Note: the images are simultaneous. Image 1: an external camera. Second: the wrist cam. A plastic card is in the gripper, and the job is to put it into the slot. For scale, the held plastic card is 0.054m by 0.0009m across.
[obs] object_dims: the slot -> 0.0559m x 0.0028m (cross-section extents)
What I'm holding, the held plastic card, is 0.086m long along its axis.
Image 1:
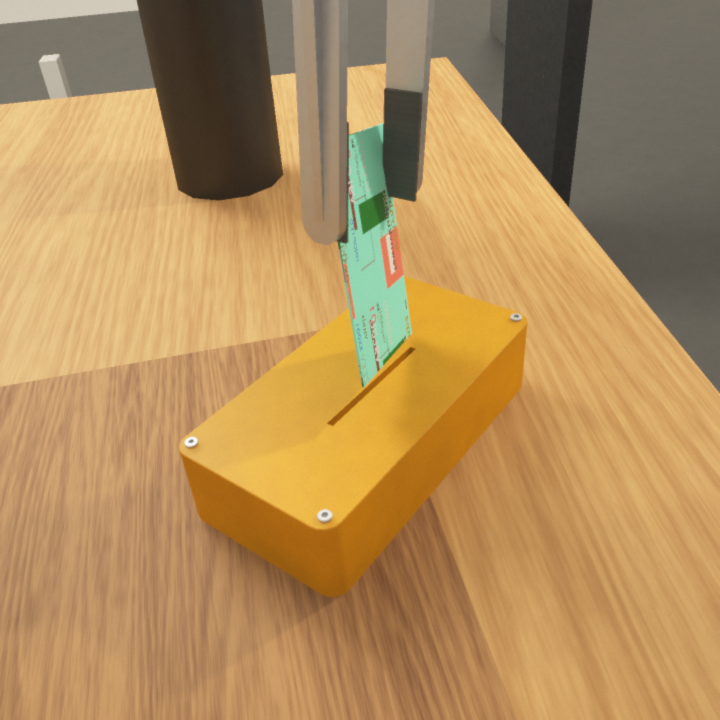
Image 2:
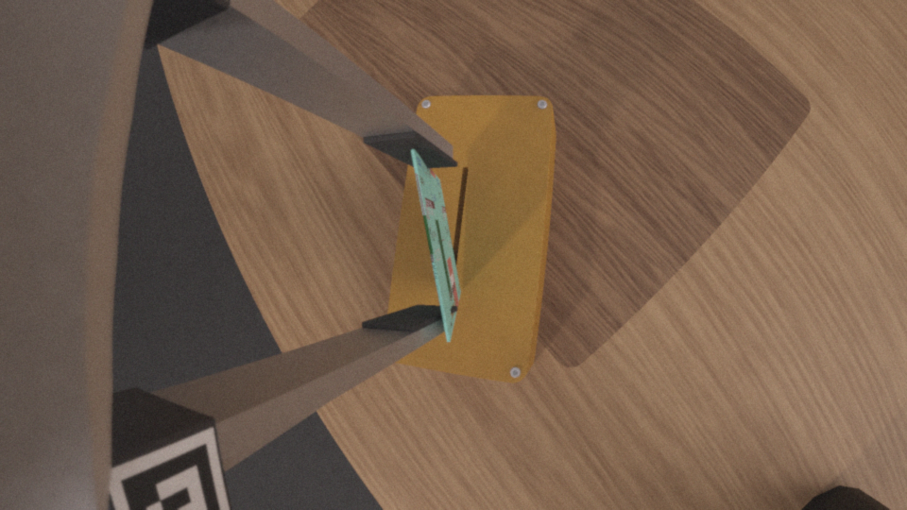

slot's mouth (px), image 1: (373, 384)
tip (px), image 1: (389, 358)
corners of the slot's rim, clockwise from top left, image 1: (326, 423), (410, 346), (416, 348), (332, 426)
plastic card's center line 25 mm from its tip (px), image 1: (379, 298)
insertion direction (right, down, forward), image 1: [0.06, 0.79, 0.61]
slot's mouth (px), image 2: (459, 221)
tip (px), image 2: (449, 236)
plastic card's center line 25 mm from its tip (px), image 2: (445, 238)
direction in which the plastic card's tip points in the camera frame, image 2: [0.05, -0.07, 1.00]
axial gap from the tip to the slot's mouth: 7.5 mm
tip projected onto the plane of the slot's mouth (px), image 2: (453, 238)
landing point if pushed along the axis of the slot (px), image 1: (389, 373)
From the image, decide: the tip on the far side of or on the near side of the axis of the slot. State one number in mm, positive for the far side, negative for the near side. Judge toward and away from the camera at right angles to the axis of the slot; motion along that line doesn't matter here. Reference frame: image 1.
+6.0
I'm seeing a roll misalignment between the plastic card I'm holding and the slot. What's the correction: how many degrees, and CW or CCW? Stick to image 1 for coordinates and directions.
16° CW
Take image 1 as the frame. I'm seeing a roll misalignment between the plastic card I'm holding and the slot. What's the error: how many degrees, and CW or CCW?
16° CCW
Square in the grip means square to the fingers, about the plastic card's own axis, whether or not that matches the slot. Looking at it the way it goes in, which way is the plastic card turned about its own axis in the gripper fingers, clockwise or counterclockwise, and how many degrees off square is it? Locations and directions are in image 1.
10° counterclockwise
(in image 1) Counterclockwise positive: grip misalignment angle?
+10°
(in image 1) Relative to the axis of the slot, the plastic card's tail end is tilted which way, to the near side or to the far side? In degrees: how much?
16° to the far side
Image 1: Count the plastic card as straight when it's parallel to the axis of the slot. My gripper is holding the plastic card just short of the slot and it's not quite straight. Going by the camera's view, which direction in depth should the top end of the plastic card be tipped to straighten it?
Toward the camera
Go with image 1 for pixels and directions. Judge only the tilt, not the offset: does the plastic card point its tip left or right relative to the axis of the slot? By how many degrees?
5° right
